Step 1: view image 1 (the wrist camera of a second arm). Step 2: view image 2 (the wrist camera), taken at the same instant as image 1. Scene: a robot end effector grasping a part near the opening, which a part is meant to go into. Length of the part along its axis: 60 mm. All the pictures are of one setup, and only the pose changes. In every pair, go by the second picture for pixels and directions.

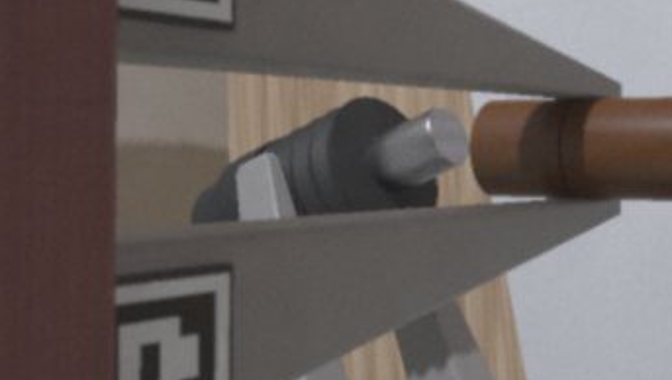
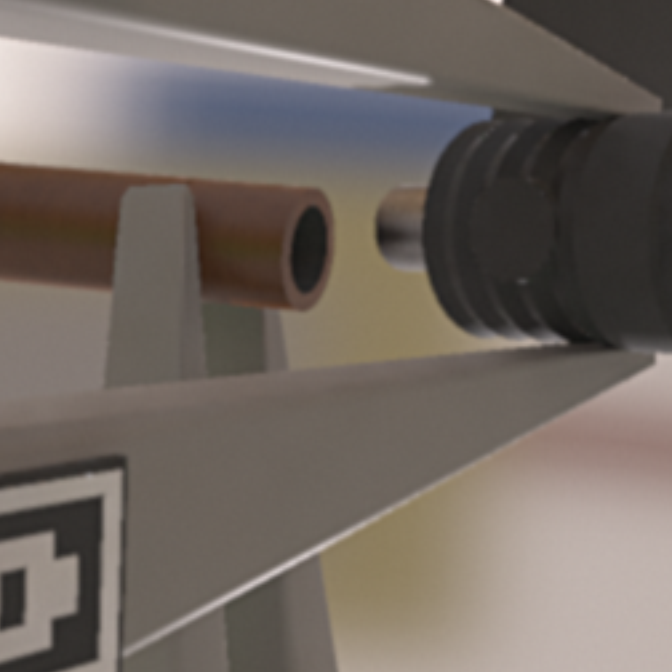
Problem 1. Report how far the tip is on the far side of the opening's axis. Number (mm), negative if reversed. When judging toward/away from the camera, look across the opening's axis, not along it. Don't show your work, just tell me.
2

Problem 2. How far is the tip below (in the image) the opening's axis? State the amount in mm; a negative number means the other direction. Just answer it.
-4

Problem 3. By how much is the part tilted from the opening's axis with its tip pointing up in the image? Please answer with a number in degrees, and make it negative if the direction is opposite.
-3

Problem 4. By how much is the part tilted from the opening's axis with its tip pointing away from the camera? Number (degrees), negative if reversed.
21
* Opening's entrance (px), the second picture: (309, 249)

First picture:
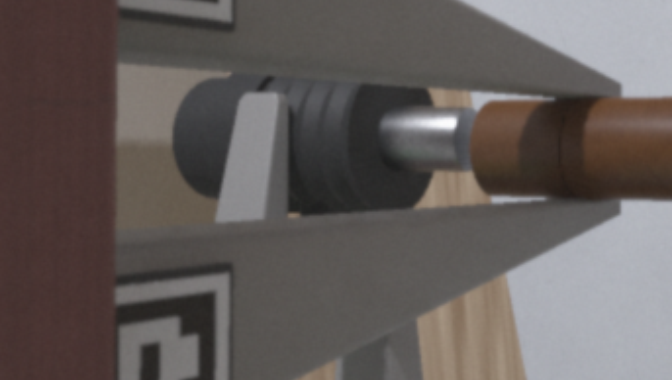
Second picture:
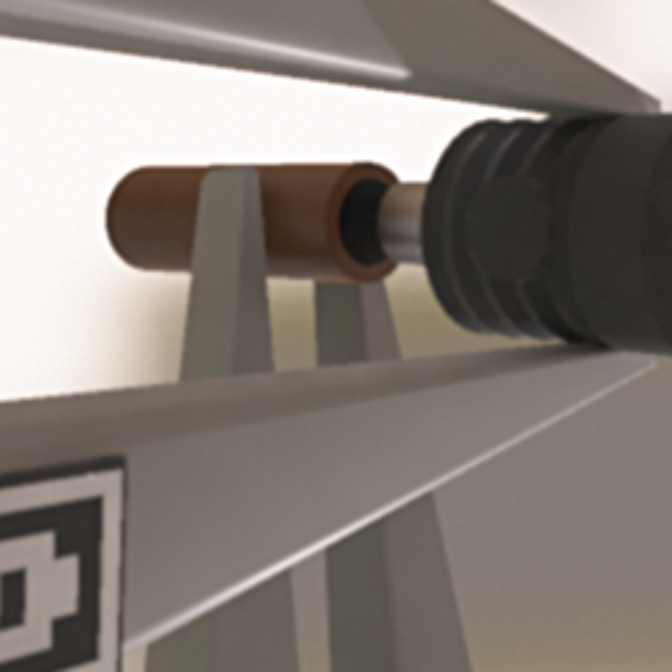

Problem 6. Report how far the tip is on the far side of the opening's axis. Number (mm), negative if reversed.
2

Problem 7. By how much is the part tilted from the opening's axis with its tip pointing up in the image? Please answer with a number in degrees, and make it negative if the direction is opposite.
1

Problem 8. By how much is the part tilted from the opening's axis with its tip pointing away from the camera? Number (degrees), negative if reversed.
0
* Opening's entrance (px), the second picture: (370, 221)

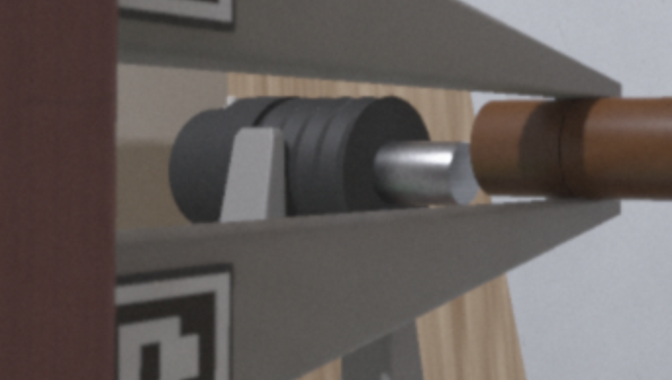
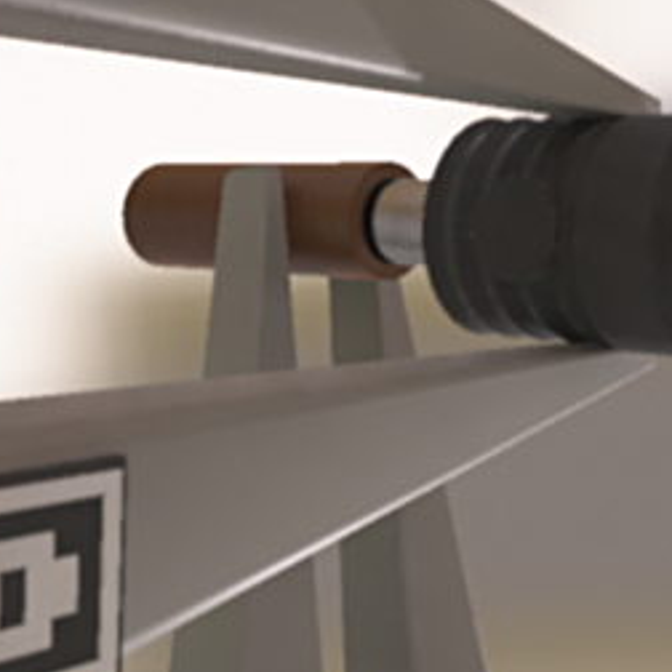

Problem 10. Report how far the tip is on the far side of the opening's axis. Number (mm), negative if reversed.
-5

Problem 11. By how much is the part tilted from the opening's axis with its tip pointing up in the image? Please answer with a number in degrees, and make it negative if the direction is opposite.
1

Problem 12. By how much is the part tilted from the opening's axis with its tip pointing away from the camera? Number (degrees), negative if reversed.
0
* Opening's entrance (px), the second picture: (391, 220)

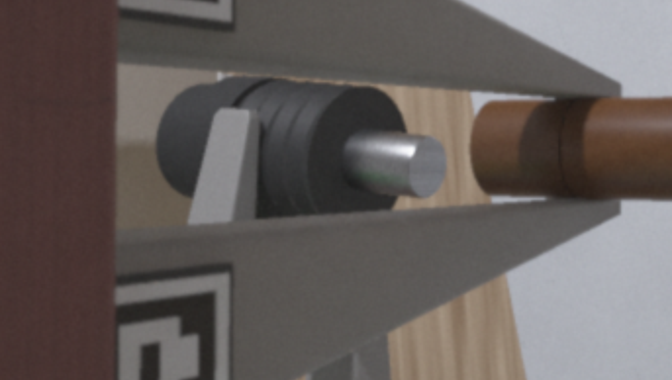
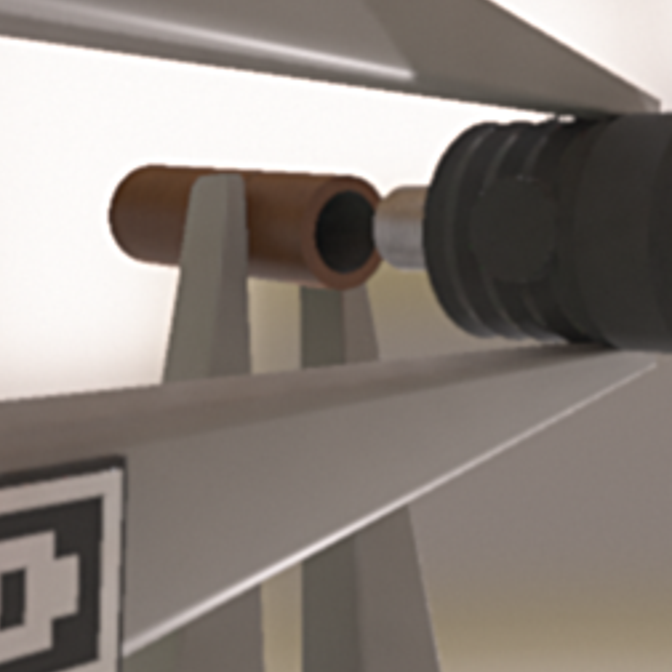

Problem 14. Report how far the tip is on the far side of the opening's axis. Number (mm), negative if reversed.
-4

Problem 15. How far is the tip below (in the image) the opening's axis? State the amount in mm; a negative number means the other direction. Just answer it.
-1

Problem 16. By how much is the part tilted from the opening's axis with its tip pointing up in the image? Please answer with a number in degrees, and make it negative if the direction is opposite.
-3

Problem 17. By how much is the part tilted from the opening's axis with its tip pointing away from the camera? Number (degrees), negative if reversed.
-5
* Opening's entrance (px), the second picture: (347, 232)

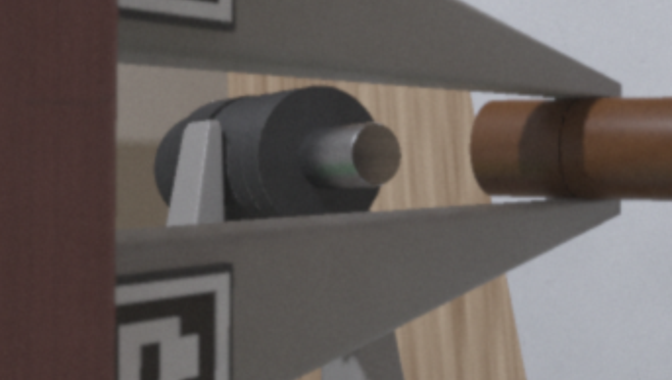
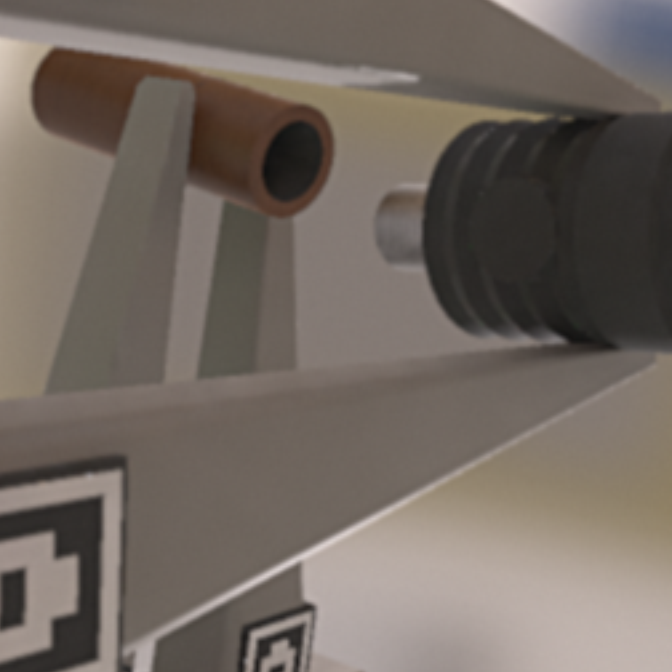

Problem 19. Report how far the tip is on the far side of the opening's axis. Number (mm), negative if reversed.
-1

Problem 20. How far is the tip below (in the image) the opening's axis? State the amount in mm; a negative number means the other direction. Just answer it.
4

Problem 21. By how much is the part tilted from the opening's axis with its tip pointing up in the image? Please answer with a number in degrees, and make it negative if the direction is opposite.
-14

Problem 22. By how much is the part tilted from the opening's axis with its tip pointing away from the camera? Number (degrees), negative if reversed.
6
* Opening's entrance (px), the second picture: (293, 161)
